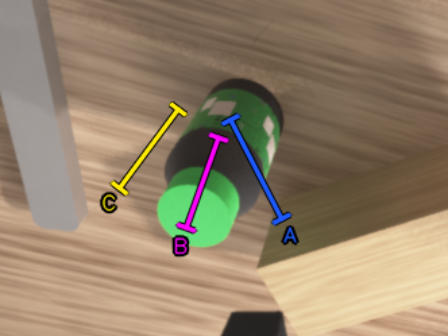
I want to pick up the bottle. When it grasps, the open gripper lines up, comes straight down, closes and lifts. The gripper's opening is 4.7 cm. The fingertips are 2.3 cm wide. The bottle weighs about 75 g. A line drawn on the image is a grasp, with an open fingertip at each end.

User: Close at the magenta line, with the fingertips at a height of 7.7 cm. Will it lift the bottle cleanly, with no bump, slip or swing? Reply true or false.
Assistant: true
